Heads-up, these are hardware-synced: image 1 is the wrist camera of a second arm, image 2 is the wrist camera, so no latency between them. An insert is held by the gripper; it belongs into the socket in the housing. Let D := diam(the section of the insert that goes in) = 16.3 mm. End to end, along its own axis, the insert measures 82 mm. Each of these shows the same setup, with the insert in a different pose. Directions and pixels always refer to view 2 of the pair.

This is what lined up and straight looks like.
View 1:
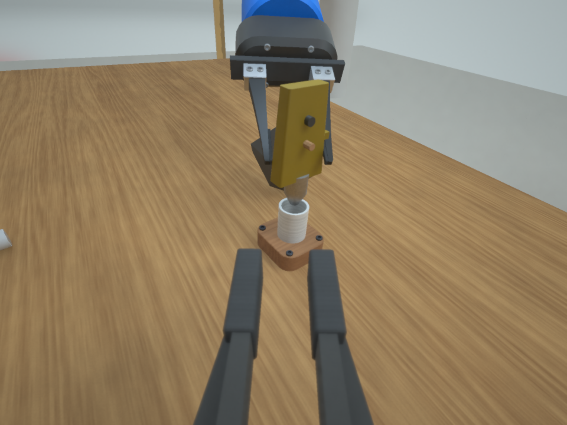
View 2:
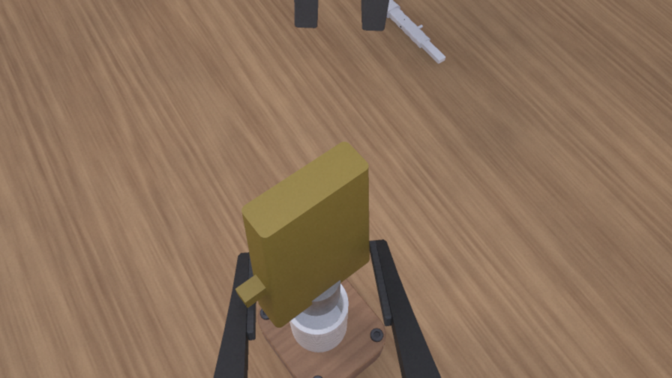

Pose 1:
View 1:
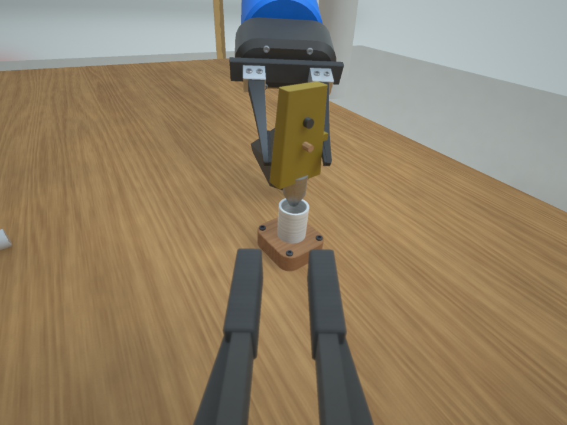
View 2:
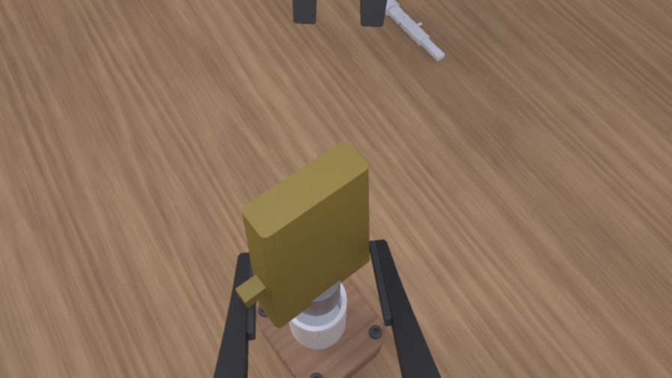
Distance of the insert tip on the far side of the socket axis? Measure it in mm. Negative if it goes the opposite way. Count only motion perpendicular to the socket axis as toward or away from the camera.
-0.9
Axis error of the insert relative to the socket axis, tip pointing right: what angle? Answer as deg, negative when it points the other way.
0
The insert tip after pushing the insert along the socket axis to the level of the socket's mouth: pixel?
[317, 302]
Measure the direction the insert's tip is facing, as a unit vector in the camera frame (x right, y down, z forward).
[0.00, 0.49, 0.87]
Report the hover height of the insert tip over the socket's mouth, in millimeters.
1.1 mm
